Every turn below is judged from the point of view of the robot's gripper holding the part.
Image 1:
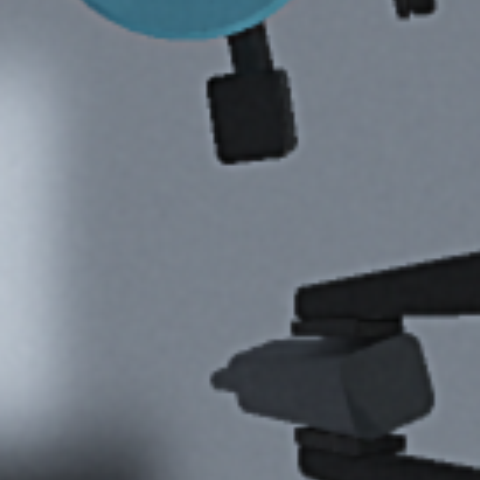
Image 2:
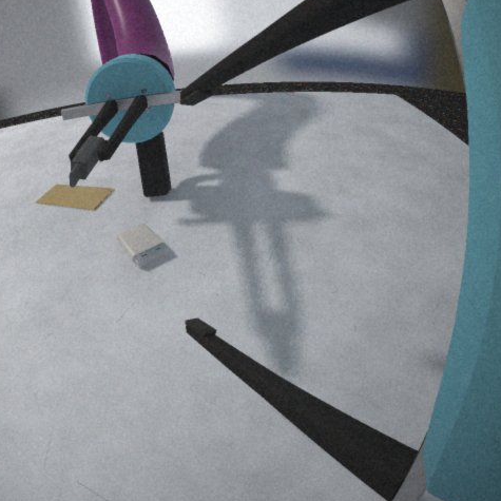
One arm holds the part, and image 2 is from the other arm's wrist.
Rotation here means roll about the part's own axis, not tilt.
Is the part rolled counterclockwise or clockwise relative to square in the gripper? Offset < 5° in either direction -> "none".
Counterclockwise

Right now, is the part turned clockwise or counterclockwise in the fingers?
Counterclockwise
